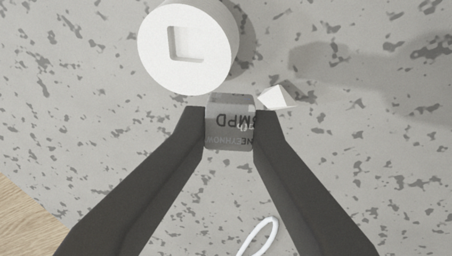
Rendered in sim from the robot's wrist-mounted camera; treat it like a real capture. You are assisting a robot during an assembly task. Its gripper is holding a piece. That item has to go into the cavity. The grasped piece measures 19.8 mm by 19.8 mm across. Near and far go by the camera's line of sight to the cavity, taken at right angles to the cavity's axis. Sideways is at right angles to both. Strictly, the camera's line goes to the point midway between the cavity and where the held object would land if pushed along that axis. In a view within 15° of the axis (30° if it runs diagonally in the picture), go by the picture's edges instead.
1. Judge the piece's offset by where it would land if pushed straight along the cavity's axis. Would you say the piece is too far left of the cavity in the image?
No
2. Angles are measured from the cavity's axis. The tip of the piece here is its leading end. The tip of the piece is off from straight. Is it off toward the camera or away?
away
